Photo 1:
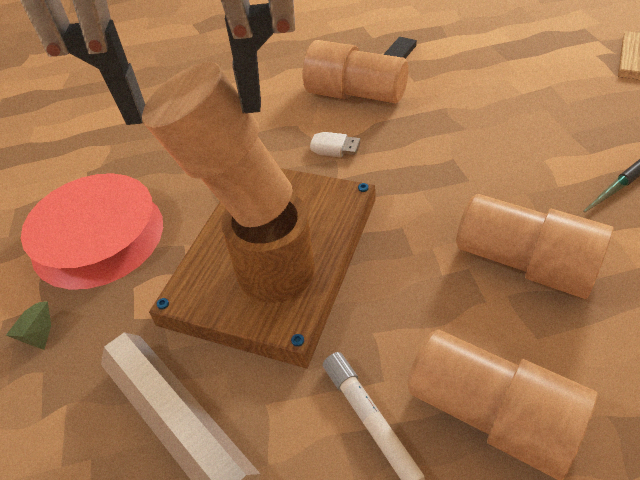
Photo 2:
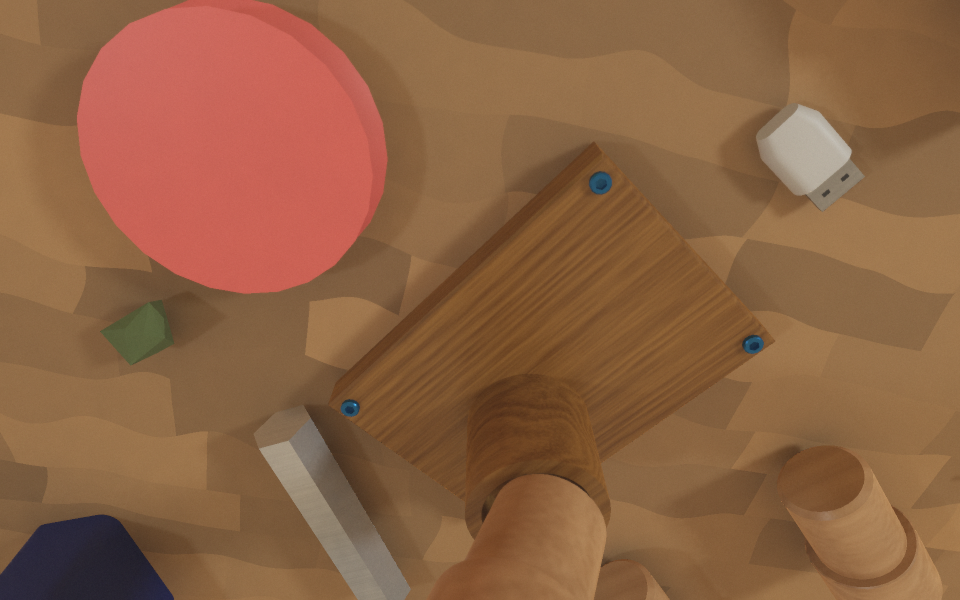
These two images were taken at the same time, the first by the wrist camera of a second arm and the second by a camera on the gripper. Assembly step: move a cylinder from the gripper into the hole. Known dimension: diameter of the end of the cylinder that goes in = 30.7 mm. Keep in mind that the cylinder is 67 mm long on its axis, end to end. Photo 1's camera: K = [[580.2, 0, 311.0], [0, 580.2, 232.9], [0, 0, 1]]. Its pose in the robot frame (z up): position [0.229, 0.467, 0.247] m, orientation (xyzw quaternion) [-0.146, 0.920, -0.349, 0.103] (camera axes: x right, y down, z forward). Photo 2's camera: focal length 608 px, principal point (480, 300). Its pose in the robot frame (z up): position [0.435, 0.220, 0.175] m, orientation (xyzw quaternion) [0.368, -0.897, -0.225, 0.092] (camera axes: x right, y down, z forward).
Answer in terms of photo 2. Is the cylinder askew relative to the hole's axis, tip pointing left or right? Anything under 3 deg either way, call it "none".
right
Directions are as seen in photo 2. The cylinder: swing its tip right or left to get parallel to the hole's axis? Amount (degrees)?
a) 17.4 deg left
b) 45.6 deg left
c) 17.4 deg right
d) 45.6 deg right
a
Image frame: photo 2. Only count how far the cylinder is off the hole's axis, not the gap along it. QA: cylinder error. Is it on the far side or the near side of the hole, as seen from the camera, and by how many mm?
Near side, 3.2 mm
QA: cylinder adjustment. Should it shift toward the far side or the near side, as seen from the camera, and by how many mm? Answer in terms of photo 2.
Far side, 3.2 mm
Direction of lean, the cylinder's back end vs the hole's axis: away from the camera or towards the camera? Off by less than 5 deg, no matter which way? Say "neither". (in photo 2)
towards
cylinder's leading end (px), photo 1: (265, 204)
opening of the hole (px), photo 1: (264, 218)
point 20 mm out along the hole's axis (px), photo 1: (257, 187)
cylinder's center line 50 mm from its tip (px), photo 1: (205, 125)
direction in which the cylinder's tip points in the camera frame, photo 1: [0.44, 0.61, 0.65]
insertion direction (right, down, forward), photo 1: [0.09, 0.67, 0.74]
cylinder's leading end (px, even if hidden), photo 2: (549, 520)
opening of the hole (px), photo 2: (537, 515)
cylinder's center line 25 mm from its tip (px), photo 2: (525, 587)
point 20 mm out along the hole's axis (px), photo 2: (544, 578)
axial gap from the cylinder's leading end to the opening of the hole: 5.0 mm
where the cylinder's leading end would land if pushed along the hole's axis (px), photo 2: (547, 505)
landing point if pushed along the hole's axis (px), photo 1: (266, 211)
